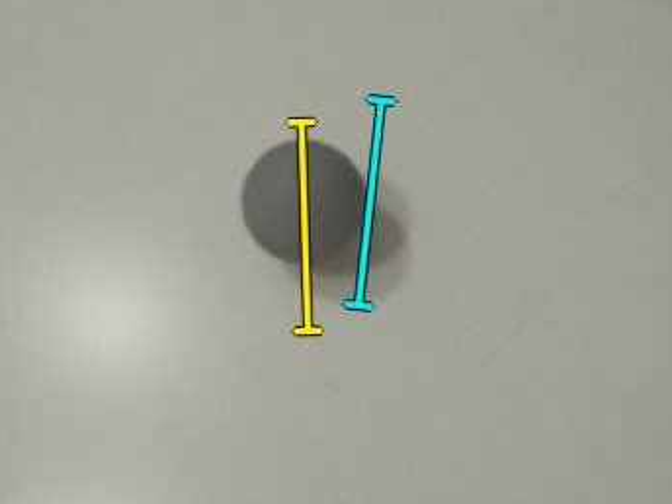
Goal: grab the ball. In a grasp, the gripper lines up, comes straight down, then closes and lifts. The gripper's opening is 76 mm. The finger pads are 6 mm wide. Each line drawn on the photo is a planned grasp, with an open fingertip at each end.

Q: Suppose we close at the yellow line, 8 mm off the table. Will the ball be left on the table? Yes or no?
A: No
